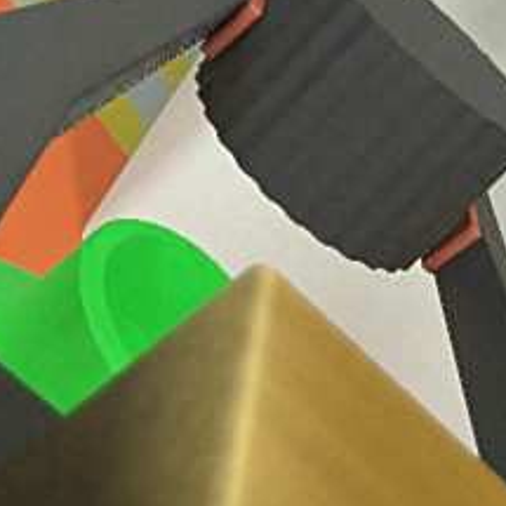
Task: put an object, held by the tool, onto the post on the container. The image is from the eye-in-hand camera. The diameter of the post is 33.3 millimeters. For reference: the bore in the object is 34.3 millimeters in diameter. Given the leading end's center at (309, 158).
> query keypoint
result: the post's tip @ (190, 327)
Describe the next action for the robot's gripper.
Swing the object's rear end 5 degrees down in the image, pivoting on its leading end. Shift the object 7 mm down in the image and 19 mm towards the camera. Then push it straight on.
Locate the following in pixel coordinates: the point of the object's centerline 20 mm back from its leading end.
(407, 54)
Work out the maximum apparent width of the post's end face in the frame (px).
265 px
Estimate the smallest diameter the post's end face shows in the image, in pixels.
142 px
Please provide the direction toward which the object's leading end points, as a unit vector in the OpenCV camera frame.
[-0.66, 0.72, 0.22]
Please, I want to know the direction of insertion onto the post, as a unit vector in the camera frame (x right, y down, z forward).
[-0.72, 0.65, 0.23]
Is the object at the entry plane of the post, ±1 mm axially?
No
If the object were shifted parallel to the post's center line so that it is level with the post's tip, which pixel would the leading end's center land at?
(213, 241)
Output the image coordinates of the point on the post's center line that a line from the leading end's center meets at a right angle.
(300, 234)
